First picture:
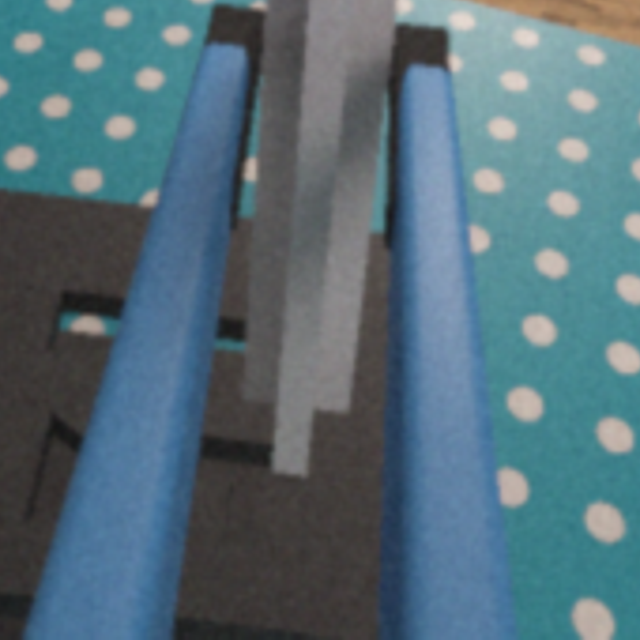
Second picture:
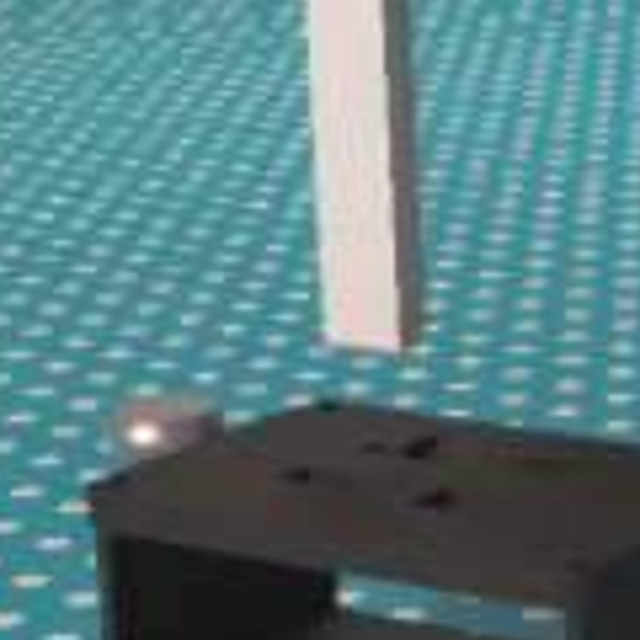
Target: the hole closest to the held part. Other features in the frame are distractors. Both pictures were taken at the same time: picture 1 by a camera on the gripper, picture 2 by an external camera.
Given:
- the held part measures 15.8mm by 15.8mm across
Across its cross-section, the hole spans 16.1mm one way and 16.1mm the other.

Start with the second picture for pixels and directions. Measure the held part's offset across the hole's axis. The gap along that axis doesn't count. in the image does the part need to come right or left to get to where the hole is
right
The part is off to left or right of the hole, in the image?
Left
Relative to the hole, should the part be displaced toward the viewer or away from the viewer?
Toward the viewer
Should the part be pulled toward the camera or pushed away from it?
pulled
